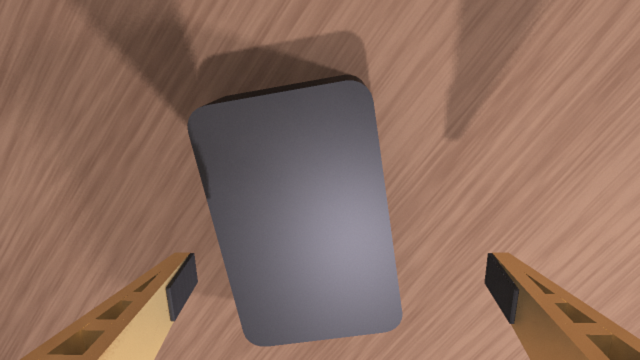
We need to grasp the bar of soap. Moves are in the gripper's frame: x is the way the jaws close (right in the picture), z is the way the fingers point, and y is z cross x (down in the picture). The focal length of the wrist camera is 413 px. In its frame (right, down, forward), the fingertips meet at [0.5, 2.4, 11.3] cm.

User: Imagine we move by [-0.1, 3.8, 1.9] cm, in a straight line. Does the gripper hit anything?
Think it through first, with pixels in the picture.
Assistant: Path of the gripper's tip: [338, 267] to [335, 337]
Height above the table: 5.6 cm to 3.6 cm
Nothing is in the way.
Answer: No
